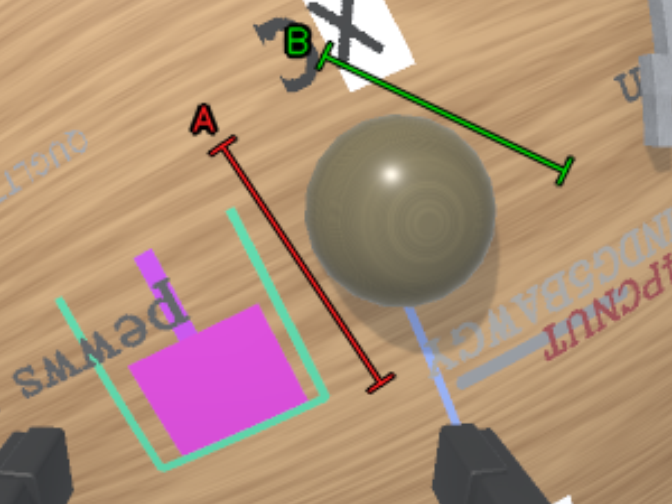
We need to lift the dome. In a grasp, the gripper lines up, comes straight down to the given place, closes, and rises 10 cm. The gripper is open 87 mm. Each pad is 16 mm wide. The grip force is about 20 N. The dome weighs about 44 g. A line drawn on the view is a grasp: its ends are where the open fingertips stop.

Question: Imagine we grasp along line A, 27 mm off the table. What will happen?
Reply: The fingers miss it, and close on air.
